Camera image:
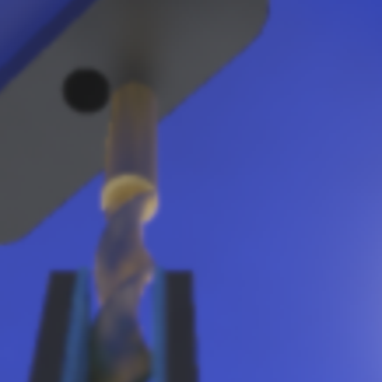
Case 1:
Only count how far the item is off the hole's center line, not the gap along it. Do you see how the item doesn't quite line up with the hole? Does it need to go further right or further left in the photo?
It needs to go further left.
